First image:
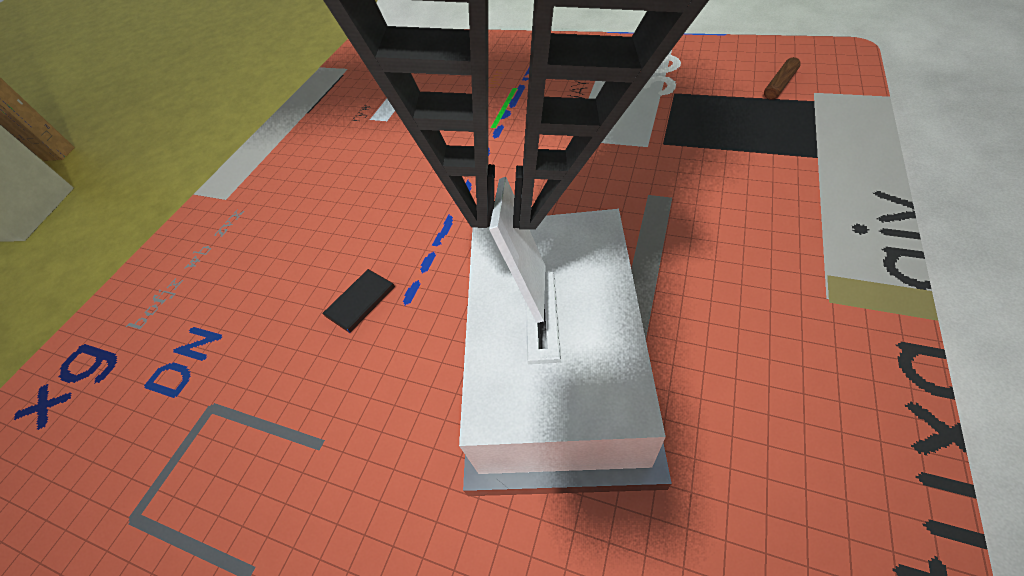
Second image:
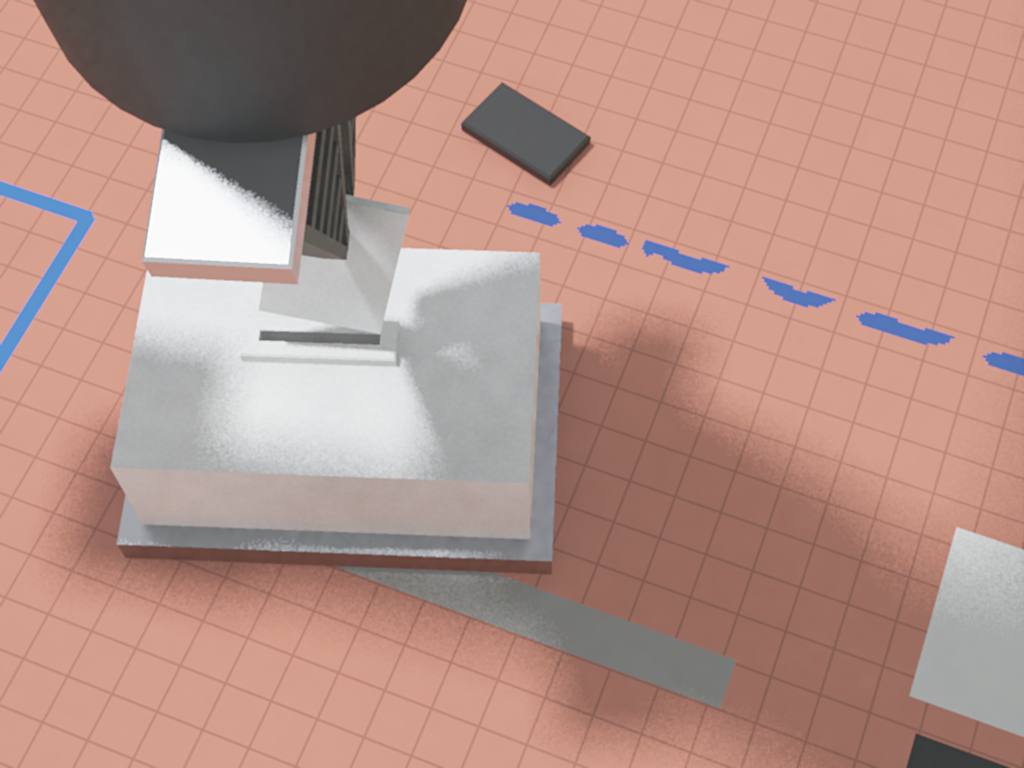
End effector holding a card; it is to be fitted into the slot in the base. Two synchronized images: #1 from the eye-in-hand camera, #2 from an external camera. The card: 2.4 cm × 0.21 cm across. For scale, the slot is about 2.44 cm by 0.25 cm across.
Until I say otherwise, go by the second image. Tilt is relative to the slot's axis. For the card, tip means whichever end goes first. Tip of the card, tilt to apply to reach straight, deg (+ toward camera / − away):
-10°
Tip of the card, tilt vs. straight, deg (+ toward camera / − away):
10°
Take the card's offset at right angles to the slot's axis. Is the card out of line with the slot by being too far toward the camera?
Yes
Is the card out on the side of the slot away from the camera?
No
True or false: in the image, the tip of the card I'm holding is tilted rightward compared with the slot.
False
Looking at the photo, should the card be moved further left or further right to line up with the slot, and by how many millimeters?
Further left, 0.9 mm
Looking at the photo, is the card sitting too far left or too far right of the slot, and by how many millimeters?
Too far right, 0.9 mm
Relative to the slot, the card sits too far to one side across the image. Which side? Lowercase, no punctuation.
right
